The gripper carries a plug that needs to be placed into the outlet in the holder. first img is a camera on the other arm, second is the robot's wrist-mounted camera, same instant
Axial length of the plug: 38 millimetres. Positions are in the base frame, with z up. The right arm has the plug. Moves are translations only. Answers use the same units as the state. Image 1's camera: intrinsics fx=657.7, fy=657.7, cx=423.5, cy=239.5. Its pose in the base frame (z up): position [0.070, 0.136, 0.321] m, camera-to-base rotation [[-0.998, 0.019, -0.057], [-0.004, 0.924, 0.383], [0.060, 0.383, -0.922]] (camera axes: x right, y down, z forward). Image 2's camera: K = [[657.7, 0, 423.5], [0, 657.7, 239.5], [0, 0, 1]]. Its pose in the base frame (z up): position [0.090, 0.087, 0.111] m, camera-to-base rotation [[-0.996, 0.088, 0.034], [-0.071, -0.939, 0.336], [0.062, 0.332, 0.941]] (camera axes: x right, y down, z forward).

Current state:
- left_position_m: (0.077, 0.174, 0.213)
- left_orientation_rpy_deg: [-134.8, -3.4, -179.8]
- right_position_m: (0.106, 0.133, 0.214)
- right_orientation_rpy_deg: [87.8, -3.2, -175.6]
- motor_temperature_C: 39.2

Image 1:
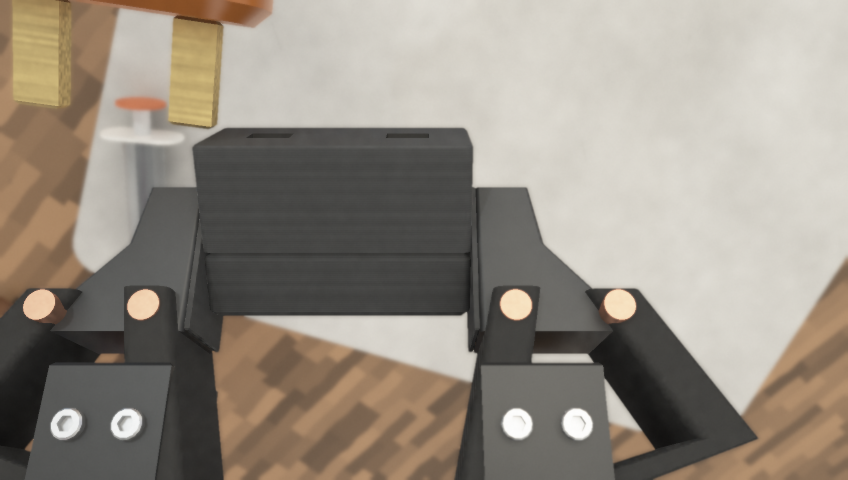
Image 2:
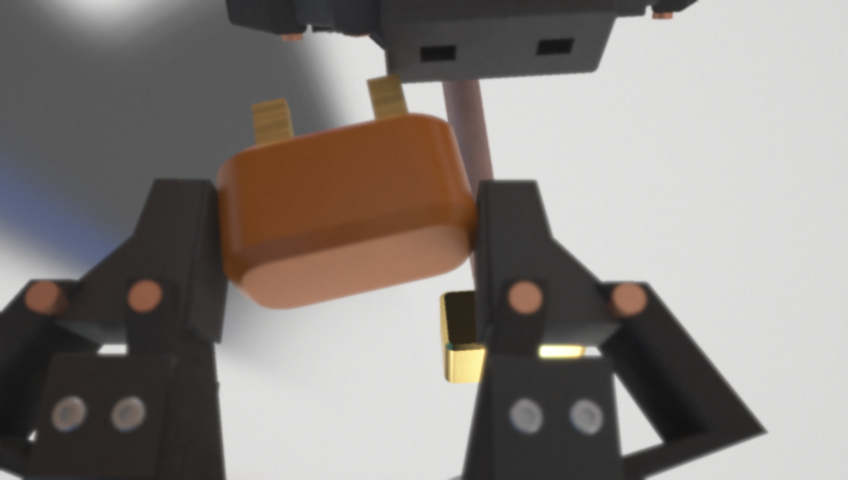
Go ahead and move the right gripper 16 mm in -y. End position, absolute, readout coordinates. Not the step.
(0.106, 0.117, 0.214)
